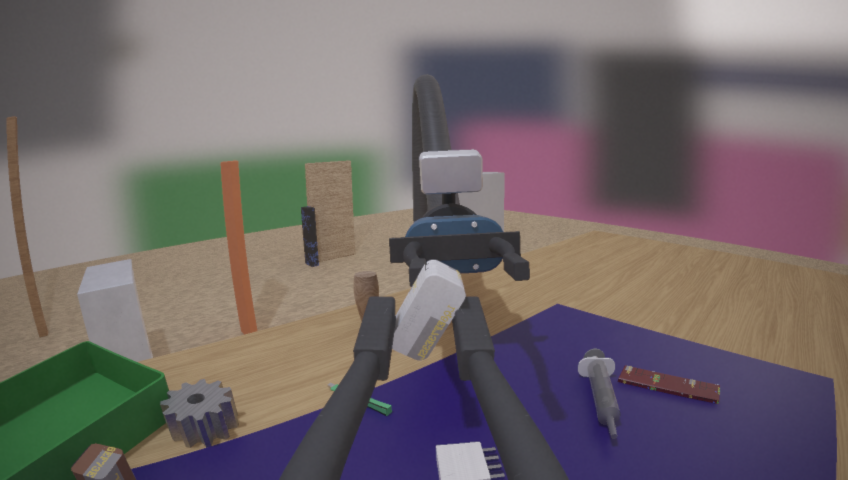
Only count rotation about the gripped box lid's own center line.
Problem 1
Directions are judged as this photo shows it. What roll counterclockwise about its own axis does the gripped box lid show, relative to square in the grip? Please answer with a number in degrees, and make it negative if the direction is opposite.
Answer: -28
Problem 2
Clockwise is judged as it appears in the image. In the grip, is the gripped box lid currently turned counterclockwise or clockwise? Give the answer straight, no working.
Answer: clockwise
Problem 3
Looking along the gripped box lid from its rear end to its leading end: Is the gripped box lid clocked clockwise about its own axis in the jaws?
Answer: yes
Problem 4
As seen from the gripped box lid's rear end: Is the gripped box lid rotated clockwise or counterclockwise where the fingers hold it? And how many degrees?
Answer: clockwise, 28°
